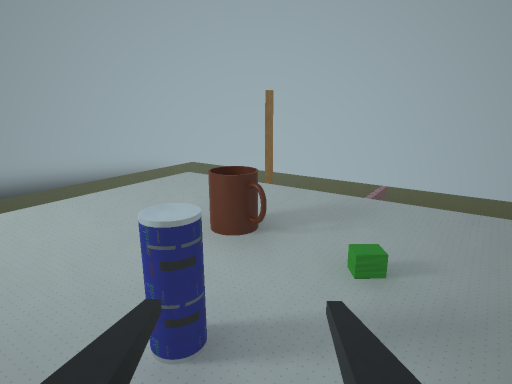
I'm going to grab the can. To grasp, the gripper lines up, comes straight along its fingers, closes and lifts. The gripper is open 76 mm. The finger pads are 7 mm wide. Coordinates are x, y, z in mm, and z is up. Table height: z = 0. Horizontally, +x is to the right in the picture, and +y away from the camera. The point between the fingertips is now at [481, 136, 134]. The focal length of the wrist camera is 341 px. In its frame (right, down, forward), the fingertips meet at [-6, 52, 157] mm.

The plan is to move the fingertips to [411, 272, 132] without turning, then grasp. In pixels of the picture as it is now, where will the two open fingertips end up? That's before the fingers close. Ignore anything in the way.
[122, 215] and [211, 215]

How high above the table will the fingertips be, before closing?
132 mm

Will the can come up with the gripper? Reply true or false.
true

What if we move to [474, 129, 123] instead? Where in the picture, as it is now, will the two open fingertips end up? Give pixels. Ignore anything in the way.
[143, 334] and [312, 337]

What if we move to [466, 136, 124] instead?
[130, 324] and [292, 326]

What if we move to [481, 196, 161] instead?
[183, 210] and [308, 210]

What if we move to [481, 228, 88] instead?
[198, 289] and [298, 290]
